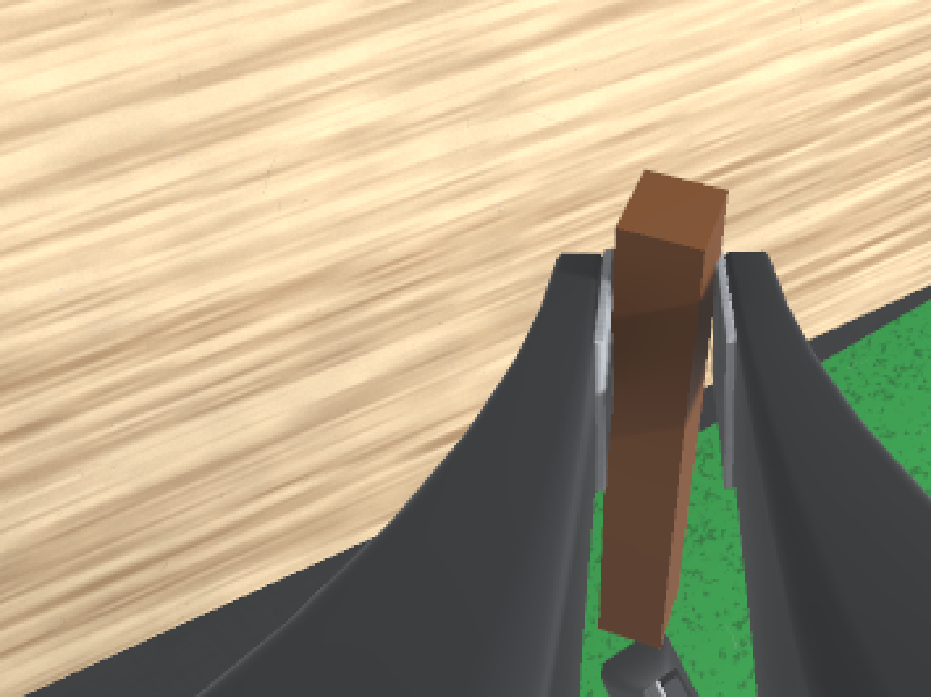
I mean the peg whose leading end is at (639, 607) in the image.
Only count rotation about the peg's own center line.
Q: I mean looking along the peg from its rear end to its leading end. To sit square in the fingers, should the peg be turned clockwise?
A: No
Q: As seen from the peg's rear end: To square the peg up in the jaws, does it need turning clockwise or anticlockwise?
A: Anticlockwise
